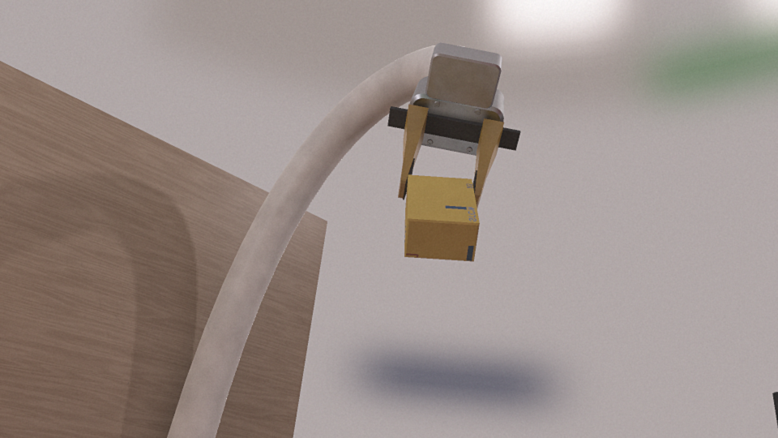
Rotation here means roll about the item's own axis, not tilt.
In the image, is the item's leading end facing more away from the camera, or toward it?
Toward
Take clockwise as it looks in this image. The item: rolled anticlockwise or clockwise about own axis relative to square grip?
Anticlockwise
